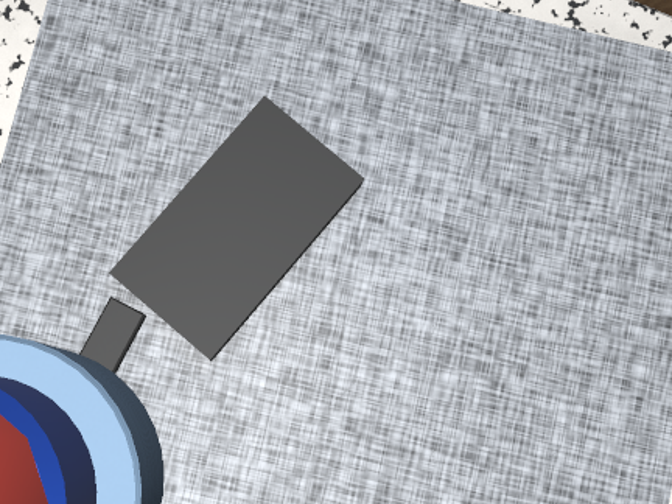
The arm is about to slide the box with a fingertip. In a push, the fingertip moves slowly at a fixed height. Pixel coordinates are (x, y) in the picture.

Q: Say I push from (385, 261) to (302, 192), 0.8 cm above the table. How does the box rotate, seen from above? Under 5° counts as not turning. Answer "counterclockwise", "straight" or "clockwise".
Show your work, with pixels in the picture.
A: In the picture, it goes mostly left.
The center of mass is at (238, 228).
The push's line passes above the center of mass.
Pushing left, above the center of mass, turns it counterclockwise.
Answer: counterclockwise
